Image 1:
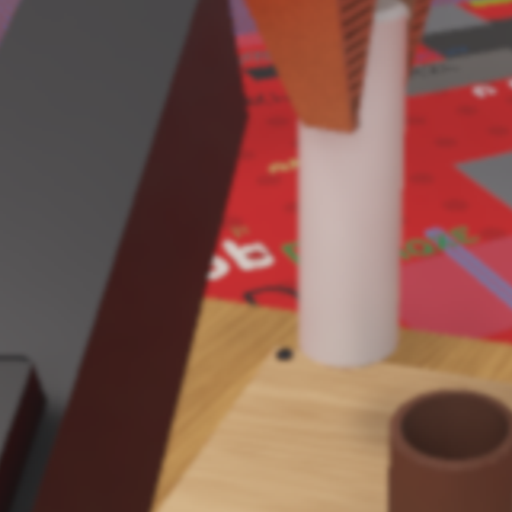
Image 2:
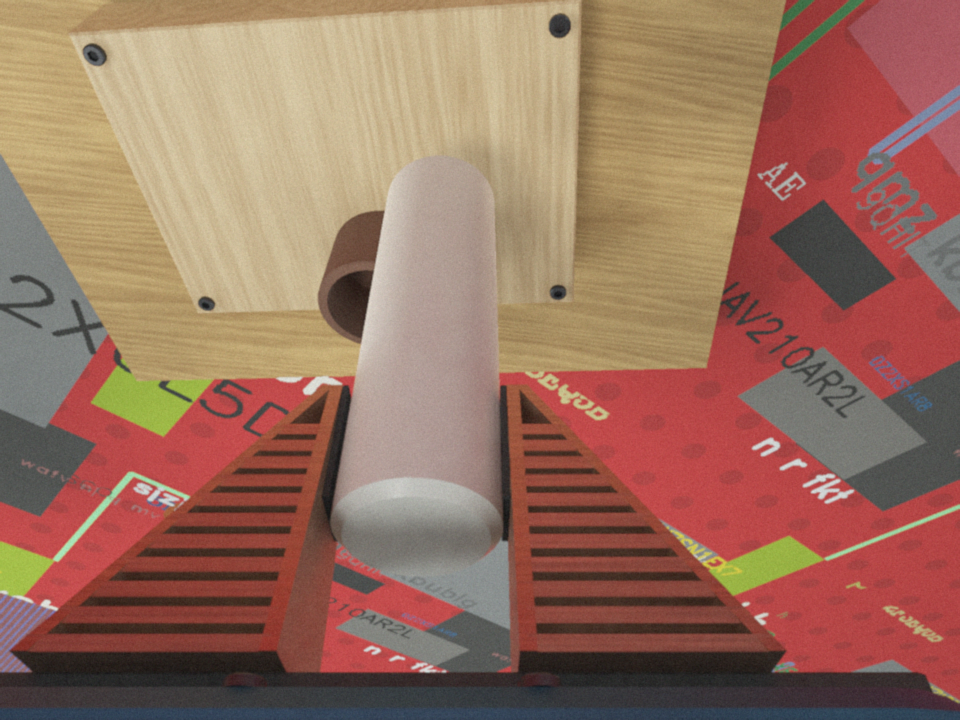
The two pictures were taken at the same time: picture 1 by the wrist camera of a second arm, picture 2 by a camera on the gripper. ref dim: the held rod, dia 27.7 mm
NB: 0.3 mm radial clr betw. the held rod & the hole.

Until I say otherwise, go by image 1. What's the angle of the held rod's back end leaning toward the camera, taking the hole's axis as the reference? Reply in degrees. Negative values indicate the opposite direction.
-2
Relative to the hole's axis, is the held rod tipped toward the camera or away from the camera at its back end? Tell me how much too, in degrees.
Away, 2 degrees
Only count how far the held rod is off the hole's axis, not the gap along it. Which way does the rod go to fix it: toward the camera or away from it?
Toward the camera, 34.5 mm.
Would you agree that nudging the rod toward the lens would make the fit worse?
No
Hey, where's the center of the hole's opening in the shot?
(454, 426)
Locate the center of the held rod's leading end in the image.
(348, 346)
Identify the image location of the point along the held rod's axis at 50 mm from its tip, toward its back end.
(351, 182)
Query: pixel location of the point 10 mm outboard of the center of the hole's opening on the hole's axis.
(455, 393)
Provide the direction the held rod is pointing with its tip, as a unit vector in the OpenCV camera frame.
[-0.05, 0.95, 0.31]
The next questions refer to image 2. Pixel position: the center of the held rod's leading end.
(441, 200)
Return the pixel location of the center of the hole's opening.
(373, 307)
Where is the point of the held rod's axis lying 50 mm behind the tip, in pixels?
(432, 327)
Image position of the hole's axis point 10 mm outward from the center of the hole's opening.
(368, 329)
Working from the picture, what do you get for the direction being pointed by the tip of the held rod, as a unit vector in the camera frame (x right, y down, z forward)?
[0.00, -0.70, 0.71]
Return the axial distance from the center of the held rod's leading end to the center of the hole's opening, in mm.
1.9 mm
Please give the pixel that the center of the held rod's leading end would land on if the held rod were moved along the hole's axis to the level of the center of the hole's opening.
(442, 196)
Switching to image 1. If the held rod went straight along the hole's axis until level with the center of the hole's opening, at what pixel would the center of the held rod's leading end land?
(348, 352)
